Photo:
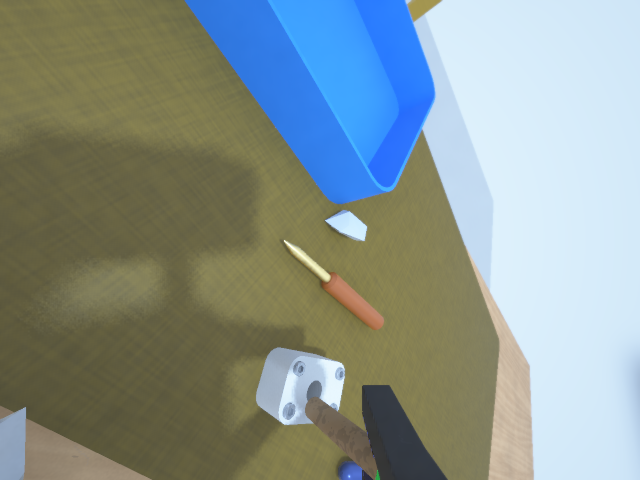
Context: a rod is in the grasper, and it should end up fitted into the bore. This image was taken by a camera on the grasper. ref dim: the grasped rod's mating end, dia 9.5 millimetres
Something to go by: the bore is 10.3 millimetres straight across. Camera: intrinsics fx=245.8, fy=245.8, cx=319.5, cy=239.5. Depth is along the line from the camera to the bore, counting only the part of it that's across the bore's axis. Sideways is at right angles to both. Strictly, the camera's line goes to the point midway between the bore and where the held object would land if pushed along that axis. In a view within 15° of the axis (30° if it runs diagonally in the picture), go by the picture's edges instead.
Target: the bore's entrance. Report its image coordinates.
(314, 391)
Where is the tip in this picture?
(313, 407)
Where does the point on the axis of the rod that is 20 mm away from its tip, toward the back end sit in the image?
(337, 427)
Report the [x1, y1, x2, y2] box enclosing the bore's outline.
[306, 380, 321, 403]
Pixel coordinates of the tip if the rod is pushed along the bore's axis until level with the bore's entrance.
(311, 406)
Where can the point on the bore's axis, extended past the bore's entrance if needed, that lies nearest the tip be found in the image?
(316, 392)
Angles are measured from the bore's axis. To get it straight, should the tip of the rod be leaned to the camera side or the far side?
Lean it 14° to the camera side.
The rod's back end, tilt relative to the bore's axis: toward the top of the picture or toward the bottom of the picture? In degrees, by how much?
5° down
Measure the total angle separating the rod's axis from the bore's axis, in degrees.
15
